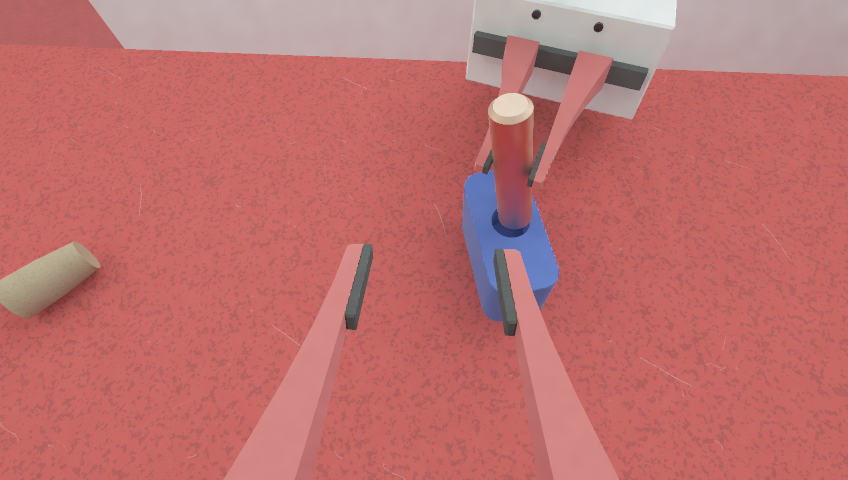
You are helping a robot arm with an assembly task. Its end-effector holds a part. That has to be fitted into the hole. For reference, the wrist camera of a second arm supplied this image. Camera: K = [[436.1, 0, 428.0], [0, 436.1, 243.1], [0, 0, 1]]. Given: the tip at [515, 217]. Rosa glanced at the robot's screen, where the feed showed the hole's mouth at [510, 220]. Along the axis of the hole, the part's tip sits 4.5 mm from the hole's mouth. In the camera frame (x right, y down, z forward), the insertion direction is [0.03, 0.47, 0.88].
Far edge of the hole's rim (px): [514, 205]
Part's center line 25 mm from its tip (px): [513, 187]
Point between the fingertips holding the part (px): [507, 176]
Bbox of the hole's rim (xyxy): [491, 204, 529, 237]
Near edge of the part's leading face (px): [512, 228]
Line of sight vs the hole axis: 32.3°
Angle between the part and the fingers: 101.2°
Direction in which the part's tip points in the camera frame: [0.19, 0.53, 0.83]
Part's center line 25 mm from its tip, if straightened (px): [522, 189]
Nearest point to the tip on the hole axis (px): [511, 216]
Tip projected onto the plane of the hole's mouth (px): [513, 222]

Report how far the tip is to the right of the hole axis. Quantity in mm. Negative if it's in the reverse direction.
2

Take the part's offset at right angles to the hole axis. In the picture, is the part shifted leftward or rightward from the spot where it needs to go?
It's shifted rightward.

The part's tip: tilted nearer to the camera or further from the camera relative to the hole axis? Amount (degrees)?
1.2° nearer

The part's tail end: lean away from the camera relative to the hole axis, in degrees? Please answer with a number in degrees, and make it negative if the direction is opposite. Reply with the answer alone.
1.2

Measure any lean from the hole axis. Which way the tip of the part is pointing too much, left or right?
It points too much to the right.

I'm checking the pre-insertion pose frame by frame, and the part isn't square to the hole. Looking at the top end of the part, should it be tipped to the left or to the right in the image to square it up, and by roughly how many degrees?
To the right, about 9.7°
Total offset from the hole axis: 2 mm
